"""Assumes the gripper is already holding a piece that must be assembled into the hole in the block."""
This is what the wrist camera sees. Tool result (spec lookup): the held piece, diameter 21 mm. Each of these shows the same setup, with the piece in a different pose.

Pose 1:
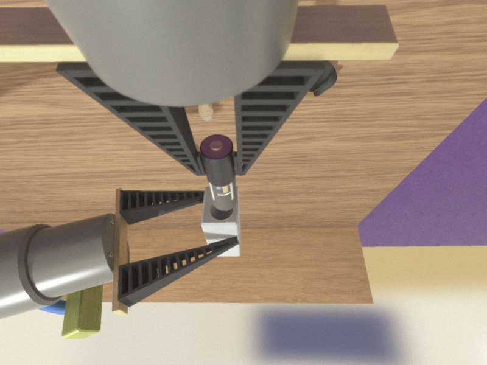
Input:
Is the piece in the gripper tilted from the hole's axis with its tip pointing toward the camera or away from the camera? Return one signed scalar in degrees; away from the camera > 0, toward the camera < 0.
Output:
6

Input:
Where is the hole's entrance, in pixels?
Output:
(221, 209)

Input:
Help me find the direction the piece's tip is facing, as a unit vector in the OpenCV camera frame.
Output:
[0.01, 0.54, 0.84]

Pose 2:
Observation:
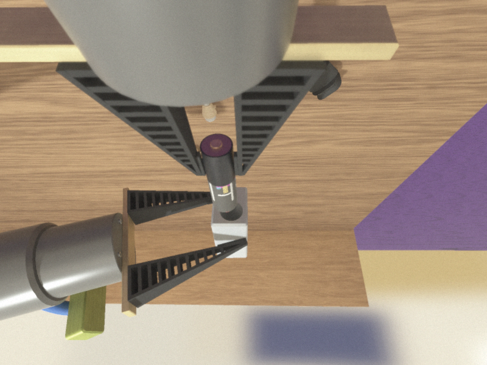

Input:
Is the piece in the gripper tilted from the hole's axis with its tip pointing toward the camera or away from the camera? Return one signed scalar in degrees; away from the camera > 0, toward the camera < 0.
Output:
4

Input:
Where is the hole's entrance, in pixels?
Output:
(231, 210)

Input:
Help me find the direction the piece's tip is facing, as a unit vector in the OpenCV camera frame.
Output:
[0.02, 0.57, 0.82]

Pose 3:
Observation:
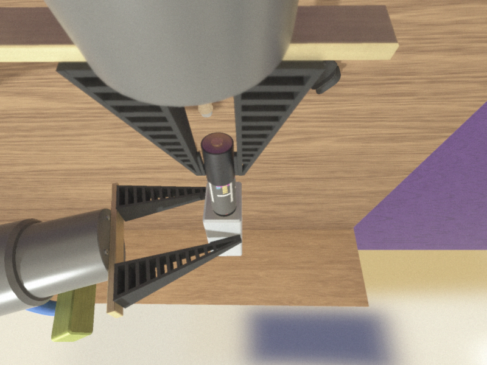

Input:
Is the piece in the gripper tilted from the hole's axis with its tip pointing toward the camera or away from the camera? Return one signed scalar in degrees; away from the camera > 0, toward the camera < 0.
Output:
0

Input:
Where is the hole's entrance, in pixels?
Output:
(224, 206)

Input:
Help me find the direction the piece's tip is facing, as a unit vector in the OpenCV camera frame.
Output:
[0.00, 0.62, 0.78]

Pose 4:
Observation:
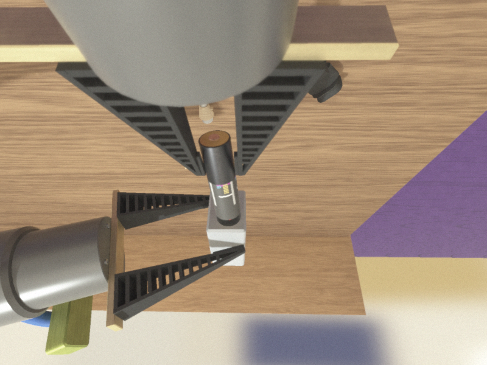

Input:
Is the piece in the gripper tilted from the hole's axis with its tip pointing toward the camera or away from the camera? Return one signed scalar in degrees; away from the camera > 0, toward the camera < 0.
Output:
-9

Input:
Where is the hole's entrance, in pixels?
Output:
(228, 215)

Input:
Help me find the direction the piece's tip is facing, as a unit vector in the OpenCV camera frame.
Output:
[0.09, 0.74, 0.67]

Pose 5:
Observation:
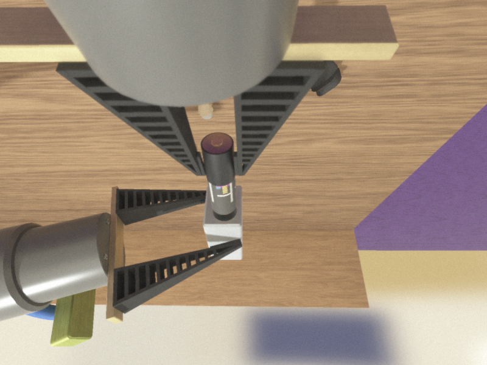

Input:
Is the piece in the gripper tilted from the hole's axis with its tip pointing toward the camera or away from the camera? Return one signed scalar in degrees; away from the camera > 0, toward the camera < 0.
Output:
0

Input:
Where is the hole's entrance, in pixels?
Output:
(224, 210)

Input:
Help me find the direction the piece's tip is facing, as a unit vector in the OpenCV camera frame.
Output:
[0.00, 0.62, 0.78]

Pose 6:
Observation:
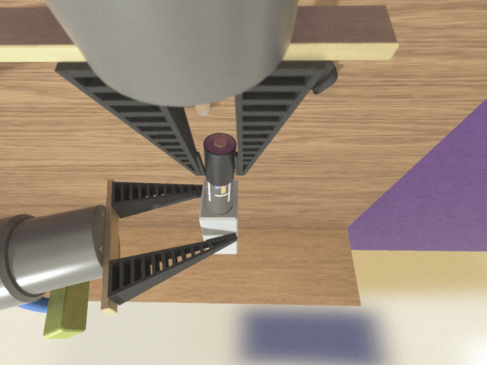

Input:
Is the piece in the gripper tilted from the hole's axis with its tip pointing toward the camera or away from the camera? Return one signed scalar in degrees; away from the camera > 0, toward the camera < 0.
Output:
1

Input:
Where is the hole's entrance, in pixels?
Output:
(220, 204)

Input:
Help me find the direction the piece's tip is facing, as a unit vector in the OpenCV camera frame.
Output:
[-0.08, 0.61, 0.79]

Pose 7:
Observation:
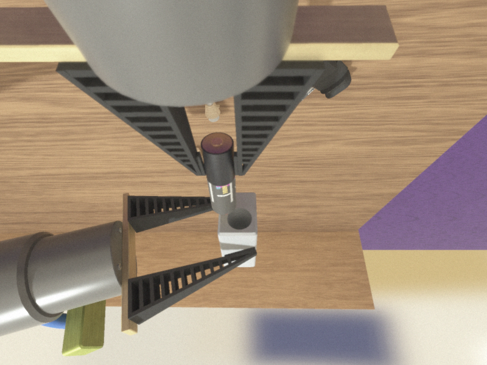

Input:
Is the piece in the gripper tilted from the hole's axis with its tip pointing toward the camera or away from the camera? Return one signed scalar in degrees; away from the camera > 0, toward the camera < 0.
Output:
0

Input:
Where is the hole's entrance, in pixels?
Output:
(239, 218)

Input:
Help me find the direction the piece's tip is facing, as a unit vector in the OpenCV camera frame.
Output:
[0.00, 0.62, 0.78]

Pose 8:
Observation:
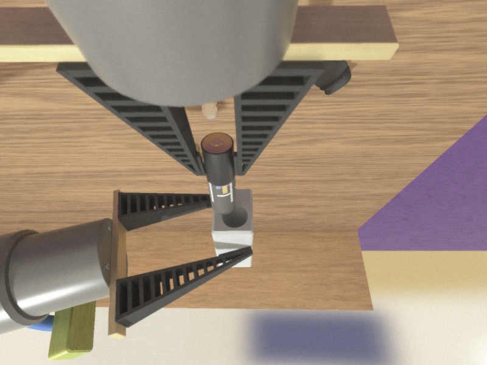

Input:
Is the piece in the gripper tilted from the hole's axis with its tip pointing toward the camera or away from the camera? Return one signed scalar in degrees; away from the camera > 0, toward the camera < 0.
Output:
0

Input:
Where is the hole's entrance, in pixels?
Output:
(234, 216)

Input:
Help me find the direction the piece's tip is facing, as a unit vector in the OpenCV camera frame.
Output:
[0.00, 0.62, 0.78]
